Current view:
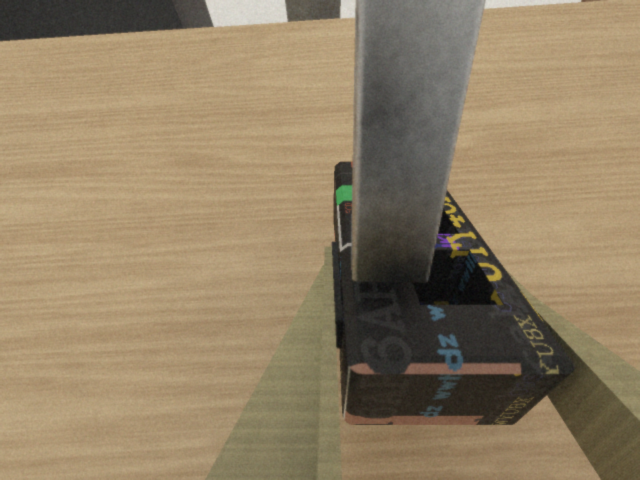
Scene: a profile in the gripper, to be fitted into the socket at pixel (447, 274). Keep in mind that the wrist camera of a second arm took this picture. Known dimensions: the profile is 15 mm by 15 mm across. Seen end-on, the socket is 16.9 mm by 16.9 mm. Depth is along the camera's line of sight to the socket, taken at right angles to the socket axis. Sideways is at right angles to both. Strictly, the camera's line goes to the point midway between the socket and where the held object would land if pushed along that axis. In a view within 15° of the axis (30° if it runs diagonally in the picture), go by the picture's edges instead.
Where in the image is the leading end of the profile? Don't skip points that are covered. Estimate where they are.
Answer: x=385, y=259
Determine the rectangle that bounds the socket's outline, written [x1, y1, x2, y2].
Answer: [401, 249, 505, 305]
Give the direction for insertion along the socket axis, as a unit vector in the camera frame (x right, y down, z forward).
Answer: [0.00, 0.79, 0.61]
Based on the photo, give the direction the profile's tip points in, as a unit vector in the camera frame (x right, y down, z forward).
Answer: [0.04, 0.86, 0.52]
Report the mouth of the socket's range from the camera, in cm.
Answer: 6.8 cm
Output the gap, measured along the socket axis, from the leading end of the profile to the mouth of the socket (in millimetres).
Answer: 3.5
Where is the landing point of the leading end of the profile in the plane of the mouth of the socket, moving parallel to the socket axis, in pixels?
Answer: x=383, y=270
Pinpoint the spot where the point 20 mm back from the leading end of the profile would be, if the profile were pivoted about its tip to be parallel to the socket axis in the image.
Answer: x=401, y=175
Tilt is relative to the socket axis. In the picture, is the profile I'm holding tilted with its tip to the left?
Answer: No
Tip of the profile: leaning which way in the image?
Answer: Right
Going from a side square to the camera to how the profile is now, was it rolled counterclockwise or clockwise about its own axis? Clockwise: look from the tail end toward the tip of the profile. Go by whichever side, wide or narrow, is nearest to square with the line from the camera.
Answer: counterclockwise
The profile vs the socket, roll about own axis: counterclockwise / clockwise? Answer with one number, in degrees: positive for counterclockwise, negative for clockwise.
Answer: -4.0
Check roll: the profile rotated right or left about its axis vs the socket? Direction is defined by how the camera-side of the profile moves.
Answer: left
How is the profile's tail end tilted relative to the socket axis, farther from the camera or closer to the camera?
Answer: farther
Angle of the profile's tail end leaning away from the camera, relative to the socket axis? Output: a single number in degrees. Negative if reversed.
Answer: 4.9
